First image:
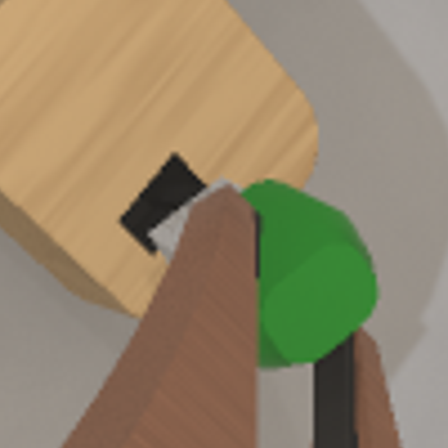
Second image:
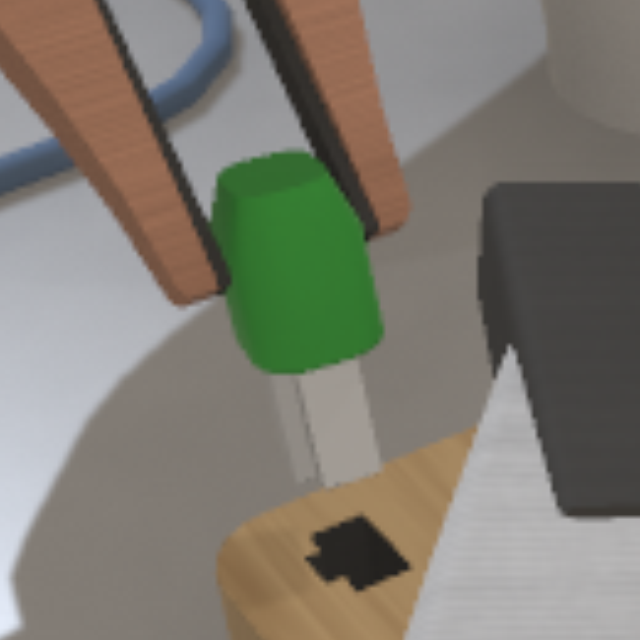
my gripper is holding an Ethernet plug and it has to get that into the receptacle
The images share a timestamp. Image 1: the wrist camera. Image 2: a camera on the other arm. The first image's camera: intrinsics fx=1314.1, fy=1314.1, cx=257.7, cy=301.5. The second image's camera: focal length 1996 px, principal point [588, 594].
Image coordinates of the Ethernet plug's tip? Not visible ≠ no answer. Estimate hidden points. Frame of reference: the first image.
[197, 224]

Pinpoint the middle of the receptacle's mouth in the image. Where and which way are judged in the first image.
[163, 204]

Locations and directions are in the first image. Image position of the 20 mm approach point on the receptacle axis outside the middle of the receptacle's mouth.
[244, 218]

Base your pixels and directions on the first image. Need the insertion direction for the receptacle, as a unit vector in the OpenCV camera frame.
[-0.54, -0.15, 0.83]

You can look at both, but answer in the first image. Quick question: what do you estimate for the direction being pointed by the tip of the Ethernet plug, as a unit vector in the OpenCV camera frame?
[-0.41, -0.29, 0.86]

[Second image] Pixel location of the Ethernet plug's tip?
[339, 462]

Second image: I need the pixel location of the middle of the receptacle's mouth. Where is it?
[360, 551]

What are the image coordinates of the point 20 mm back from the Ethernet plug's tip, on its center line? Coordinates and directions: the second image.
[300, 296]

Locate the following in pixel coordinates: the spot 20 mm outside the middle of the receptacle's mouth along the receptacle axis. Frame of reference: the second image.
[338, 408]

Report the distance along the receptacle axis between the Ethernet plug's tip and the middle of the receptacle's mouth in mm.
11.5 mm

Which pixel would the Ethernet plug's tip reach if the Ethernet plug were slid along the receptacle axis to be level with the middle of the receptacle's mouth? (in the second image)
[351, 542]

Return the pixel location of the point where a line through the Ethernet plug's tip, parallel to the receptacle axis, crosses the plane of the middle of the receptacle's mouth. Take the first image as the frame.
[153, 216]

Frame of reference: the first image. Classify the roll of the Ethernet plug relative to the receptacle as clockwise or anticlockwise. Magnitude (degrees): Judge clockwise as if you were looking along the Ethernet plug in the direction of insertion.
9.3° clockwise

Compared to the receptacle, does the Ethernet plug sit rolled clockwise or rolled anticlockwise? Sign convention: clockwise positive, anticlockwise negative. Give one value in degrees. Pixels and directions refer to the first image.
9.3

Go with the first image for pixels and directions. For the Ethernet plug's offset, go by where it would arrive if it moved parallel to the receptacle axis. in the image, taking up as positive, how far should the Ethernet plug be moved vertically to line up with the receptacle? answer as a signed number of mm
+1.8 mm

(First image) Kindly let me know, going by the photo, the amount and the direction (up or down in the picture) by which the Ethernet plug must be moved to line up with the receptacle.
Up, 1.8 mm

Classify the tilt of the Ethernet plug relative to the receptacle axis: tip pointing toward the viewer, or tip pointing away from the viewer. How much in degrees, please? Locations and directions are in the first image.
6.2° away

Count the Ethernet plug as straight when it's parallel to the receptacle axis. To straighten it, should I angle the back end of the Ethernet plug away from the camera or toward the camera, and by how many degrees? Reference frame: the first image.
Away from the camera, 6.2 degrees

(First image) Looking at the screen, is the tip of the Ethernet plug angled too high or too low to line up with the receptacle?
Too high

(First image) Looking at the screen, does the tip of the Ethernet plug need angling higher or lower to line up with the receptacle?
Lower
